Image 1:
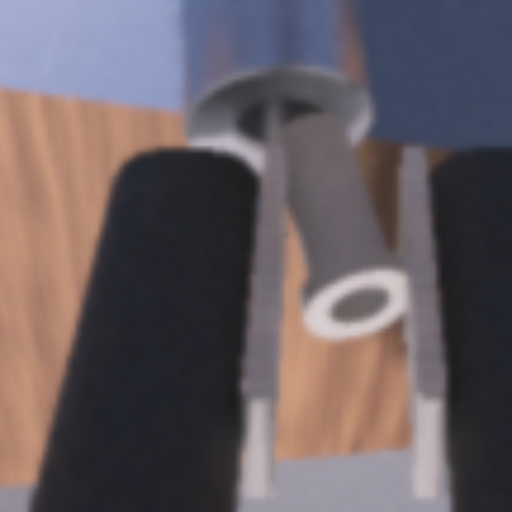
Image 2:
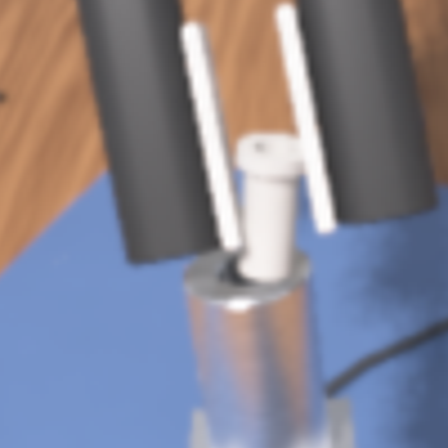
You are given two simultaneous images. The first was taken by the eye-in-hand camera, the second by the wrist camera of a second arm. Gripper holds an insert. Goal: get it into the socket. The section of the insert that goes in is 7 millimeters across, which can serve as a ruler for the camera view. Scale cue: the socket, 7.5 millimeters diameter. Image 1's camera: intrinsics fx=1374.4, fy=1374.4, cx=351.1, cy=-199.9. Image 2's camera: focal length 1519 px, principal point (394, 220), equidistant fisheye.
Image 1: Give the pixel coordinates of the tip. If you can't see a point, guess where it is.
(309, 138)
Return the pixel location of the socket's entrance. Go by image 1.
(279, 125)
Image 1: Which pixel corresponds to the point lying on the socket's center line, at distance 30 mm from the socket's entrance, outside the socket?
(306, 470)
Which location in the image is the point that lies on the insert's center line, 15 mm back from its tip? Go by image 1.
(354, 284)
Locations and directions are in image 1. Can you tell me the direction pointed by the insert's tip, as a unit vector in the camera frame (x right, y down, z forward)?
[-0.27, -0.62, 0.74]
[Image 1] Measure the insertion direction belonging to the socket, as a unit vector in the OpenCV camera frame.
[-0.11, -0.68, 0.73]
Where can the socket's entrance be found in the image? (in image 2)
(246, 269)
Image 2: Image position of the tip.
(266, 267)
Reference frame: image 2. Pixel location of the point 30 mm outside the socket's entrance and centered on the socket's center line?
(220, 57)
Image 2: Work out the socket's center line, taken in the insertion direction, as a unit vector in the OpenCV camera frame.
[0.07, 0.88, 0.47]
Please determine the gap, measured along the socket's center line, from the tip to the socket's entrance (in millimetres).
1 mm
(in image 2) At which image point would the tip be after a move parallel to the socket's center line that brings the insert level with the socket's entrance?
(266, 272)
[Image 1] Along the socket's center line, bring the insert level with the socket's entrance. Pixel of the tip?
(308, 131)
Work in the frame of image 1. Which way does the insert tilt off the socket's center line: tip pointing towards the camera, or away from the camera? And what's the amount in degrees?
away, 3 deg
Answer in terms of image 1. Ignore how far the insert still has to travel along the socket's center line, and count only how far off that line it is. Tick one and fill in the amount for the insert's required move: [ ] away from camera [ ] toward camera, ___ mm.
Toward camera, 1 mm
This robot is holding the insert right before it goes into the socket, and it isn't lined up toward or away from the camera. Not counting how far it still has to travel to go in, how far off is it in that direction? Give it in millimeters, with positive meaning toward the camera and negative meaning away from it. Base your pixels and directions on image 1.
-1 mm
